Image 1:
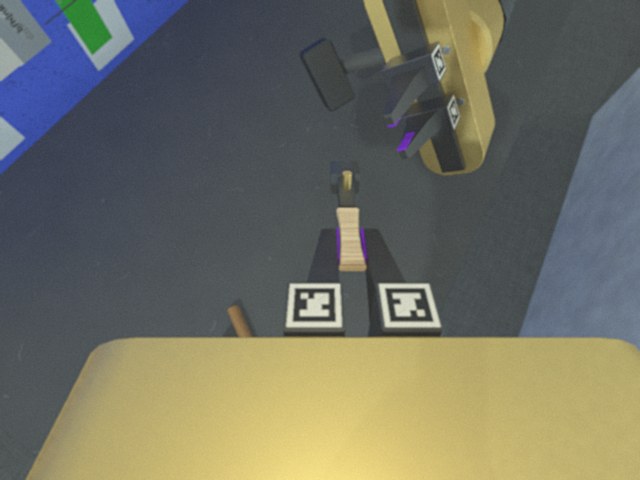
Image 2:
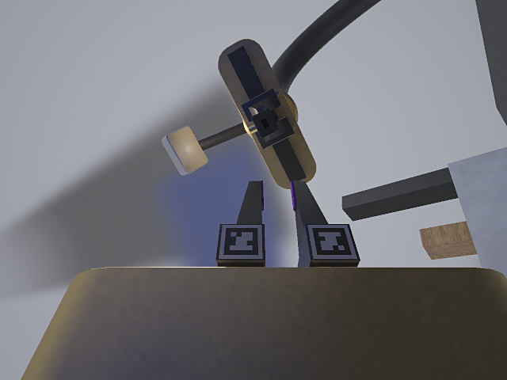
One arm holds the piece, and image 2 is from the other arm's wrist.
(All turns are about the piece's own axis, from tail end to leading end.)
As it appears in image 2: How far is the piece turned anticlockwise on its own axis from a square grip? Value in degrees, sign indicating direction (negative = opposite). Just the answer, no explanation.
0
